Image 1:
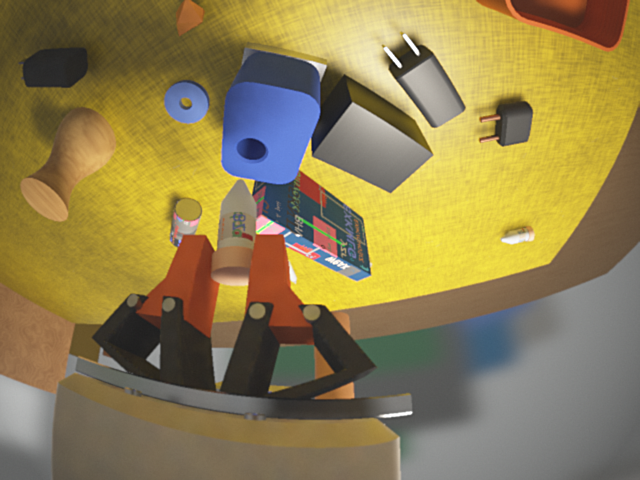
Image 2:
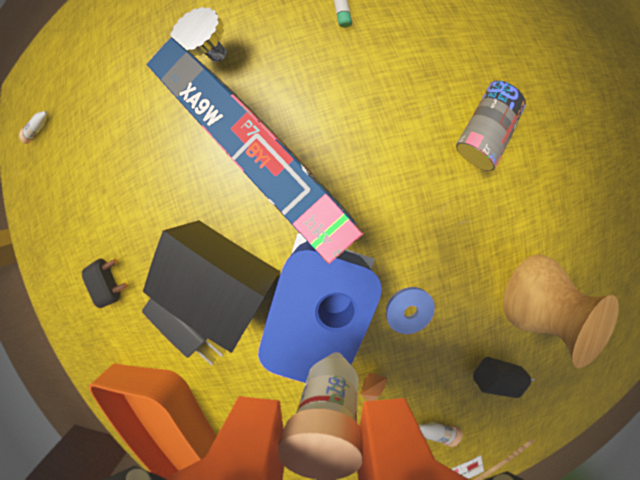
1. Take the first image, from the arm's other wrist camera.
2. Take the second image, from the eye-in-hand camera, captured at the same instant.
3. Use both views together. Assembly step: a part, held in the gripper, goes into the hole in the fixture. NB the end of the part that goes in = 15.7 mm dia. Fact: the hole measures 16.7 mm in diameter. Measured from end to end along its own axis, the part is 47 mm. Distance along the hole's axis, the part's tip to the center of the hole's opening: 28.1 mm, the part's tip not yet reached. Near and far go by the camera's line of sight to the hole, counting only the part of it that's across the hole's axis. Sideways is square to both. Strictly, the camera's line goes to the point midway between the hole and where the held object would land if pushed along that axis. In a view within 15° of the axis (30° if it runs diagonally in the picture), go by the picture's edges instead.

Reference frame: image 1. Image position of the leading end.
(240, 182)
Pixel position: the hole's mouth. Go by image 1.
(250, 151)
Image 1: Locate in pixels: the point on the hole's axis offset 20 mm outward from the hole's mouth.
(244, 178)
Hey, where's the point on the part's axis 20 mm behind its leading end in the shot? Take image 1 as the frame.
(238, 217)
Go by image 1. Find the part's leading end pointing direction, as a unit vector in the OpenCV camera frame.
[-0.12, -0.87, 0.49]
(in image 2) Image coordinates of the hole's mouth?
(336, 312)
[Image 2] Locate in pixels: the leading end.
(336, 356)
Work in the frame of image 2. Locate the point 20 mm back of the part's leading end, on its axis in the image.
(331, 390)
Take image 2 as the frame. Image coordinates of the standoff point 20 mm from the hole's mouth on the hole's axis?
(338, 332)
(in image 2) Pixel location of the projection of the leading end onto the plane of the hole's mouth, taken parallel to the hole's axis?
(333, 325)
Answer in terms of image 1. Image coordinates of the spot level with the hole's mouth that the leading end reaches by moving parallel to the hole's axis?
(250, 142)
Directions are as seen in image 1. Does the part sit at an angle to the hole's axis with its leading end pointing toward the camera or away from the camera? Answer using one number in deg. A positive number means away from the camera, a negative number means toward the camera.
3
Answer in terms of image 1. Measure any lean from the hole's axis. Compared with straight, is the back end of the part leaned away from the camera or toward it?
Toward the camera
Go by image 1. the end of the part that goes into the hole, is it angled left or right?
left
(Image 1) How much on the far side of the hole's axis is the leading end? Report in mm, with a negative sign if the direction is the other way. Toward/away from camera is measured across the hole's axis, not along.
-6.2
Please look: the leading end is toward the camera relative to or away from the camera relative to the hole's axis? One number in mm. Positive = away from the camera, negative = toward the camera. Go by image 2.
6.1
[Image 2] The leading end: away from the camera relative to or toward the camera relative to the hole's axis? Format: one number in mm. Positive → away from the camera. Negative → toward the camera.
6.1
